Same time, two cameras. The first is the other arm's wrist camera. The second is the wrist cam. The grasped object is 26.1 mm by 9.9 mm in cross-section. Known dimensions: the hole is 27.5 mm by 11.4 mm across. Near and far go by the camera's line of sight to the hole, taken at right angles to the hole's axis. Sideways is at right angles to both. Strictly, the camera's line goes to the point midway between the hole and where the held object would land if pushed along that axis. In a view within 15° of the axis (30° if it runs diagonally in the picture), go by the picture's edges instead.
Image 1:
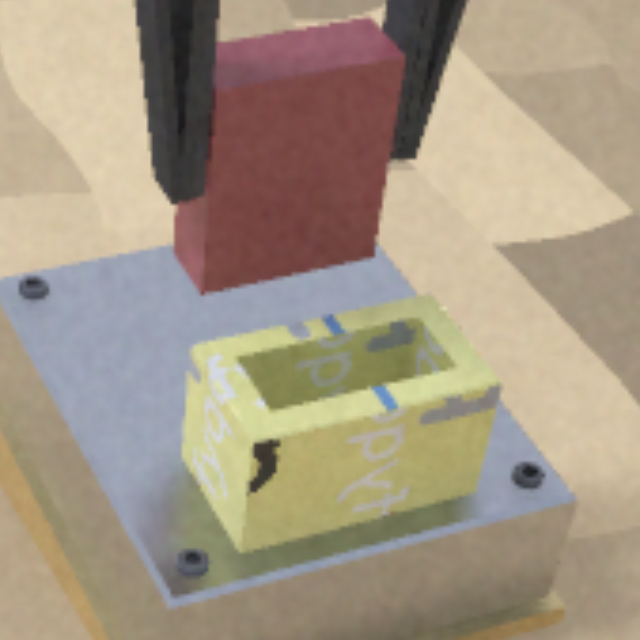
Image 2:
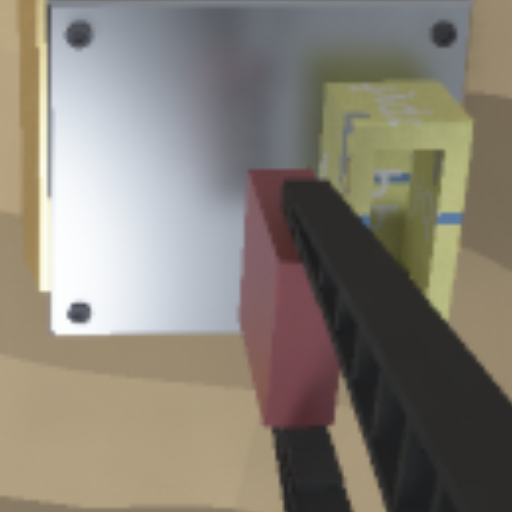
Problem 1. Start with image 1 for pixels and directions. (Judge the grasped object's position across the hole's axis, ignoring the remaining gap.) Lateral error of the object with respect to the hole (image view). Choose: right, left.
Left
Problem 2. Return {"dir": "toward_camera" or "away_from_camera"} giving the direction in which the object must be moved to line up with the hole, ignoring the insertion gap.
{"dir": "toward_camera"}
